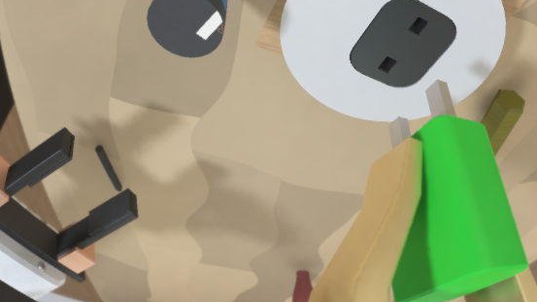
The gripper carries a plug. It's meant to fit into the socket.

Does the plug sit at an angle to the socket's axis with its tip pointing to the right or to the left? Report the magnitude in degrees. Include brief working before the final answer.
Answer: Tip at [415, 104]
50 mm back along its center line: [449, 248]
If it were straight, that would be at [433, 239]
The difference has a component of 14.8 px to the right
At about 3.73 px/mm, that's 14.8 / 3.73 = 4.0 mm
Its tail end leans asin(4.0 / 50) = 5° that way, so its tip points to the left
=> 5° left

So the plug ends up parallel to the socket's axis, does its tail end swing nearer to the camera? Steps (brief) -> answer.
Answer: Tip at [415, 104]
50 mm back along its center line: [449, 248]
If it were straight, that would be at [433, 239]
The difference has a component of 14.2 px further from the camera
At about 1.56 px/mm, that's 14.2 / 1.56 = 9.1 mm
Its tail end leans asin(9.1 / 50) = 10° that way, so its tip points nearer to the camera
=> yes

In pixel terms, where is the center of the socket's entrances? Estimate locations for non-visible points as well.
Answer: [402, 46]

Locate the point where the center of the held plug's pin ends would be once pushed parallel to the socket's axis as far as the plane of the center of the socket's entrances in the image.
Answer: [408, 46]
